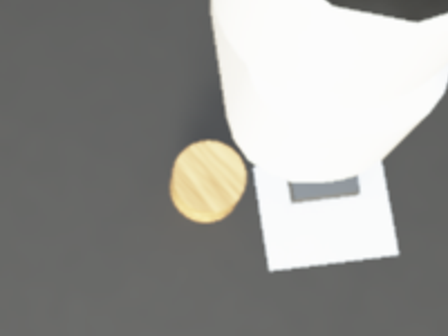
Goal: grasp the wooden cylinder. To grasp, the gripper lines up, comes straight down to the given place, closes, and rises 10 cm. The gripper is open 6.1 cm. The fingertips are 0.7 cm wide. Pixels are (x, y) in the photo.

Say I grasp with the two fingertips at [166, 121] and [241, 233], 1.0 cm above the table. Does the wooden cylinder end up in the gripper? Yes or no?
Yes
